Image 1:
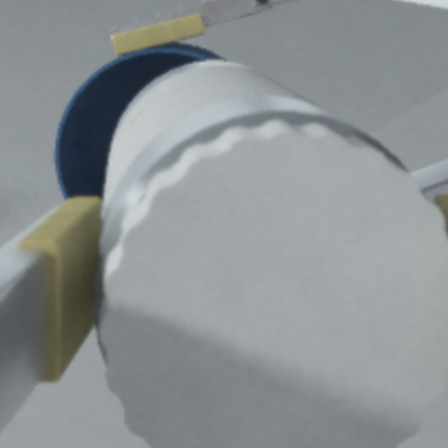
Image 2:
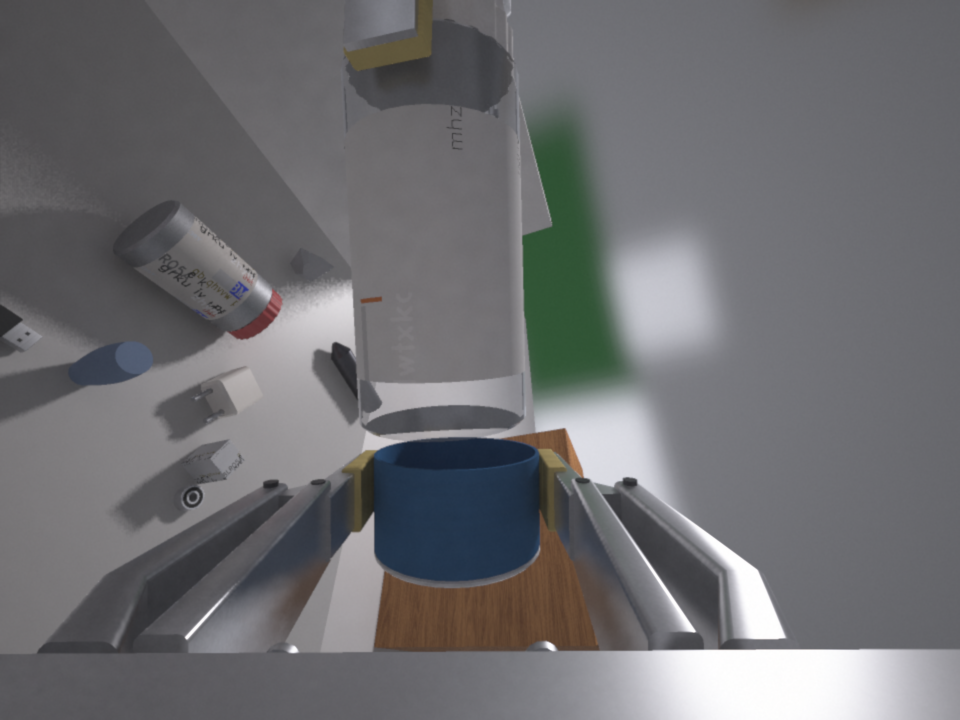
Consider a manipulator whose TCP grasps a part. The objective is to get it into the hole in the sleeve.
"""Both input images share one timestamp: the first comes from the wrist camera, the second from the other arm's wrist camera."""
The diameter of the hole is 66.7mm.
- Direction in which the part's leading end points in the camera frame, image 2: [0.03, 1.00, 0.07]
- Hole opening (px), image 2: (457, 450)

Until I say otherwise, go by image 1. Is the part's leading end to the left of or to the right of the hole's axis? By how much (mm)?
Right, 16.8 mm
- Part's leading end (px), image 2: (444, 419)

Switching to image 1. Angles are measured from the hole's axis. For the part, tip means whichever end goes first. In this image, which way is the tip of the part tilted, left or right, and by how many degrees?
Left, 6.3 degrees
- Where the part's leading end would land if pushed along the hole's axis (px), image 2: (444, 458)
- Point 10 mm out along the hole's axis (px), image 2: (457, 426)
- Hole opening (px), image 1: (161, 152)
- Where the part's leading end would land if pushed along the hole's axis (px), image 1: (213, 151)
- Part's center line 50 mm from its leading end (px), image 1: (230, 195)
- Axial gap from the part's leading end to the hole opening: 15.0 mm
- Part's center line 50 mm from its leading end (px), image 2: (439, 290)
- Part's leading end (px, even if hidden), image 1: (212, 160)
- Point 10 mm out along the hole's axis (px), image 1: (159, 158)

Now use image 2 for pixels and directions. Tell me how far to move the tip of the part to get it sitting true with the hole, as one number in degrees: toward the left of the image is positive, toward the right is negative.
1.8°
